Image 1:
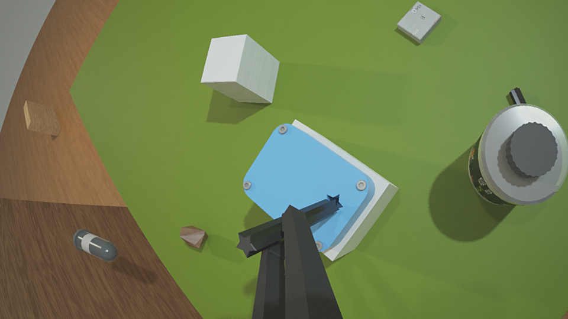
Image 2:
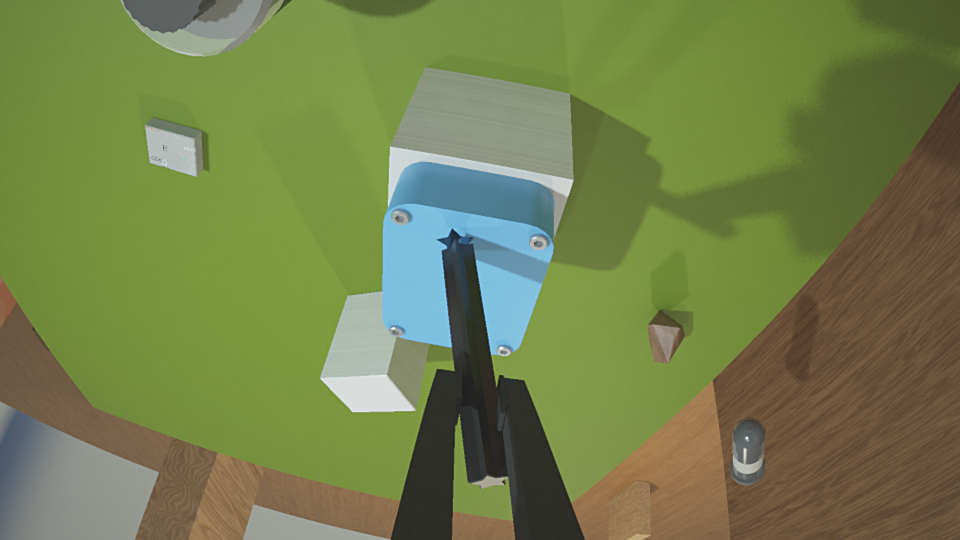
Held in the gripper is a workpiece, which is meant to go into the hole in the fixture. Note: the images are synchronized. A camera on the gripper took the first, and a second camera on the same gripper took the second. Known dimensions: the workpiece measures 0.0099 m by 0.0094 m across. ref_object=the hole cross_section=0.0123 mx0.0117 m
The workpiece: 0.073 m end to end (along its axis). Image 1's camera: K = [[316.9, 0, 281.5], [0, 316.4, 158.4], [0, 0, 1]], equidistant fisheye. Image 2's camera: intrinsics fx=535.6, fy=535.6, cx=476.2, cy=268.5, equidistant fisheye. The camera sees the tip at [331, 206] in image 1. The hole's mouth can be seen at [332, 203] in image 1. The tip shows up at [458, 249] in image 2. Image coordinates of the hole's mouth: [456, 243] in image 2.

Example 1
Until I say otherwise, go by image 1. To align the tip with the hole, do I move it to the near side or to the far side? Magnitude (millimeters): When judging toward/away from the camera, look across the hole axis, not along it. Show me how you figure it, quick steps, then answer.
Image 1: tip at [331, 206], hole at [332, 203]
Image 2: tip at [458, 249], hole at [456, 243]
Let g be the gap along the axis, d the offset away from image 1's camera, and s the offset downward in image 1
s ≈ 1.5 mm
In image 1 it looks 0.8 mm out along the axis: 0.3 g + 0.95 d - 0.01 s = 0.8
In image 2 it looks 1.9 mm out along the axis: 0.71 g + 0.56 d - 0.43 s = 1.9
Solving: g = 3.9 mm, d = -0.4 mm
=> 0.4 mm to the far side
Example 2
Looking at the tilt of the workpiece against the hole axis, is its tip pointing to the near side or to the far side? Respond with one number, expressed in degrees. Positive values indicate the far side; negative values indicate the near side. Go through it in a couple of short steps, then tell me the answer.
Tip at [331, 206]
50 mm back along its center line: [280, 229]
If it were straight, that would be at [293, 206]
The difference has a component of 13.6 px to the far side
At about 2.2 px/mm, that's 13.6 / 2.2 = 6.2 mm
Its tail end leans asin(6.2 / 50) = 7° that way, so its tip points to the near side
=> -7
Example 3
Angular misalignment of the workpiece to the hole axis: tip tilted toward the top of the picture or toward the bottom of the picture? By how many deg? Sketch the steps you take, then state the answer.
Tip at [331, 206]
50 mm back along its center line: [280, 229]
If it were straight, that would be at [293, 206]
The difference has a component of 24.3 px toward the bottom of the picture
At about 2.42 px/mm, that's 24.3 / 2.42 = 10.0 mm
Its tail end leans asin(10.0 / 50) = 12° that way, so its tip points toward the top of the picture
=> 12 deg up
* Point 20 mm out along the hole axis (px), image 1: [321, 203]
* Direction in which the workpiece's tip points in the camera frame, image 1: [0.55, -0.07, 0.83]
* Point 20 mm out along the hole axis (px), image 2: [446, 291]
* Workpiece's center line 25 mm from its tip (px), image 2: [467, 315]
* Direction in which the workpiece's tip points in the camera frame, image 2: [-0.12, -0.74, 0.66]
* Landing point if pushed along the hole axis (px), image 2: [459, 240]
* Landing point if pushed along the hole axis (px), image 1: [333, 206]
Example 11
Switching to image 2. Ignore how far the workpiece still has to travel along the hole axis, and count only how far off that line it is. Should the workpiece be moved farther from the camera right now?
Yes
